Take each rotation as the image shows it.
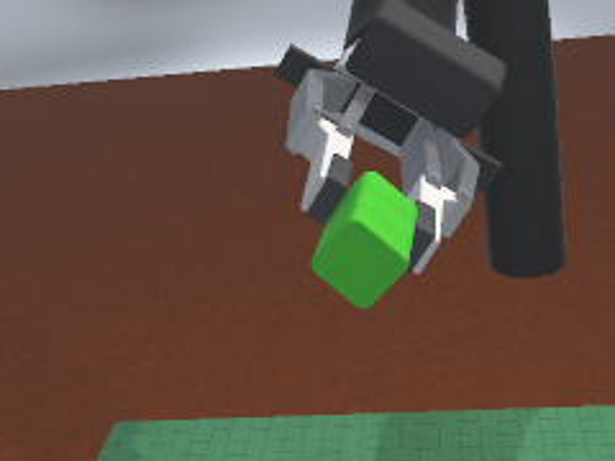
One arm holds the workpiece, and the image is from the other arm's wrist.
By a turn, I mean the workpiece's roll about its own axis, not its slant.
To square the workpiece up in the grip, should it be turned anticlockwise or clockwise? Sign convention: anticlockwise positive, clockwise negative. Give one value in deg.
10
